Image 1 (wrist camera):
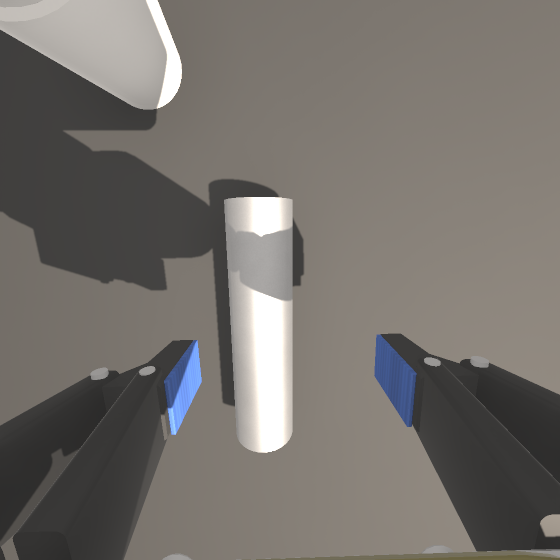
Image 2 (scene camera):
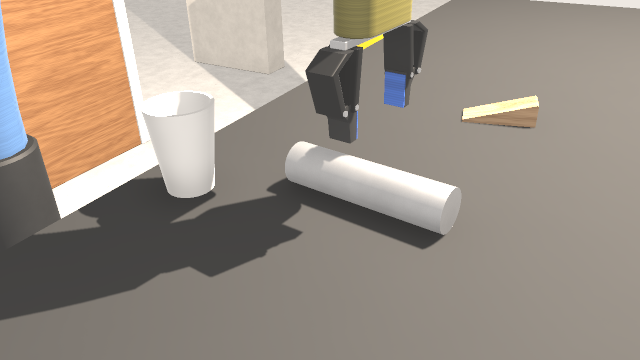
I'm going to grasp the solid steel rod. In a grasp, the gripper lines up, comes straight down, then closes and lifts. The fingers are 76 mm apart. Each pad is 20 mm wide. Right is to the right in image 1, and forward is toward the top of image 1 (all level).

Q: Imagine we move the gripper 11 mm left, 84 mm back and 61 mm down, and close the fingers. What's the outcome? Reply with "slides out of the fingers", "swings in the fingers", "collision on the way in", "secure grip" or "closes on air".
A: swings in the fingers
